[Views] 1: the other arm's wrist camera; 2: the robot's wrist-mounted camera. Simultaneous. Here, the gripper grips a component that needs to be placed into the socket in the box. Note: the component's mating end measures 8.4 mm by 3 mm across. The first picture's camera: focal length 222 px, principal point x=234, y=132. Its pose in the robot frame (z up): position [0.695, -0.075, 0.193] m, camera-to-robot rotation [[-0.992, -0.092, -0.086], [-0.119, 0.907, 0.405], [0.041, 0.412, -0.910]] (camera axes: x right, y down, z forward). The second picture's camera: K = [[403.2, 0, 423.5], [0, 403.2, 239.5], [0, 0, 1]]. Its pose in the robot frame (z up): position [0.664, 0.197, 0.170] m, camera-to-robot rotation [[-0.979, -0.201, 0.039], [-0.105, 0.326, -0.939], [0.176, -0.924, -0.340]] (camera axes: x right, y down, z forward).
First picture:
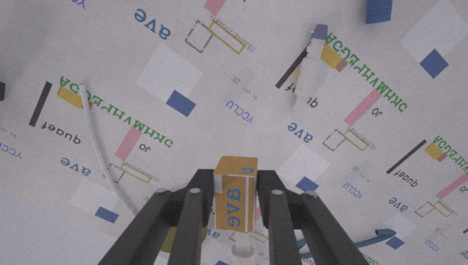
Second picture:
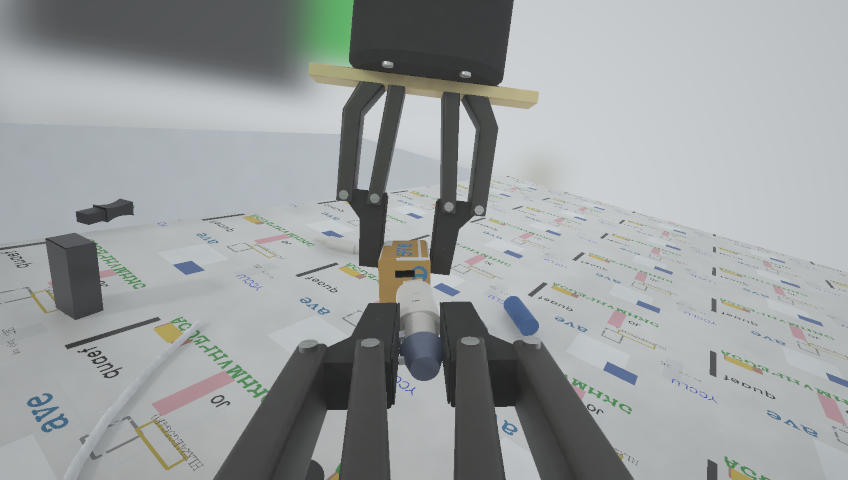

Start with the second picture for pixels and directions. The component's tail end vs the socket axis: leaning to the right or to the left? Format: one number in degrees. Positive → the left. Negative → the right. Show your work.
Tip at x=413, y=283
50 mm back along its center line: x=420, y=334
If it were straight, that would be at x=413, y=334
The difference has a component of 6.5 px to the right
At about 3.15 px/mm, that's 6.5 / 3.15 = 2.1 mm
Its tail end leans asin(2.1 / 50) = 2° that way, so its tip points to the left
So: -2
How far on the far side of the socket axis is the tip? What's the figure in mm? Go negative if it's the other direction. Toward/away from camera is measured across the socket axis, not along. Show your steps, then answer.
The second picture: tip at x=413, y=283, socket at x=405, y=273
The first picture: tip at x=242, y=230, socket at x=236, y=222
Let g be the gap along the axis, d the offset away from the second picture's camera, and s the offset to the right in the second picture
s ≈ 3.7 mm
In the second picture it looks 3.8 mm out along the axis: 0.3 g + 0.95 d - 0.03 s = 3.8
In the first picture it looks 4.7 mm out along the axis: 0.78 g - 0.62 d + 0.06 s = 4.7
Solving: g = 7.2 mm, d = 1.8 mm
So: 1.8
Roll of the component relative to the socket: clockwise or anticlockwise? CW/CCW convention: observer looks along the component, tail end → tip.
Anticlockwise
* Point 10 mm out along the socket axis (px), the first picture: x=236, y=236
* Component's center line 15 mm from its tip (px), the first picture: x=242, y=250
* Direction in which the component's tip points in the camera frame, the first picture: [-0.04, -0.96, -0.28]
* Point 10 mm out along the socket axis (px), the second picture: x=404, y=281
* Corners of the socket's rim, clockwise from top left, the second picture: x=395, y=270, x=414, y=270, x=414, y=277, x=395, y=277
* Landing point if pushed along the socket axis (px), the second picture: x=413, y=277
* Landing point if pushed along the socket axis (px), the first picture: x=242, y=221
